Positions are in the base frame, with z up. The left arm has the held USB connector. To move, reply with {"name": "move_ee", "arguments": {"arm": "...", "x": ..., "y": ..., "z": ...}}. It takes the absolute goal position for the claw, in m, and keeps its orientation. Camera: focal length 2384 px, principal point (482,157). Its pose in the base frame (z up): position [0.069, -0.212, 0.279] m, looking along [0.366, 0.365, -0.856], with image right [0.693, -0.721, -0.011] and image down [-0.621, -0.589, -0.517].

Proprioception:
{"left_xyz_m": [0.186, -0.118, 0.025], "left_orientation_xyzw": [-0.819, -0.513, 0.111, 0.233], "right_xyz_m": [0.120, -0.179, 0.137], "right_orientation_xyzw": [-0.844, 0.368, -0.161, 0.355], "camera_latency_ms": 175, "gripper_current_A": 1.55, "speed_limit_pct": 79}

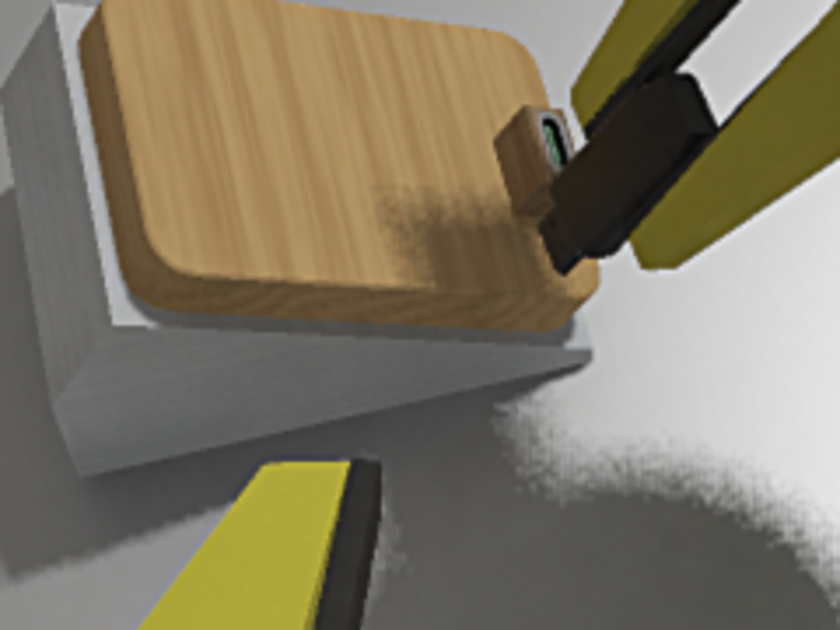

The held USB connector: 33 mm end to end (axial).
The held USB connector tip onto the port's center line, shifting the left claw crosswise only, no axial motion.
{"name": "move_ee", "arguments": {"arm": "left", "x": 0.207, "y": -0.104, "z": 0.019}}

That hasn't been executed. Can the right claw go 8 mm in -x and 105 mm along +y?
{"name": "move_ee", "arguments": {"arm": "right", "x": 0.112, "y": -0.074, "z": 0.137}}

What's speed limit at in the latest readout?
79%
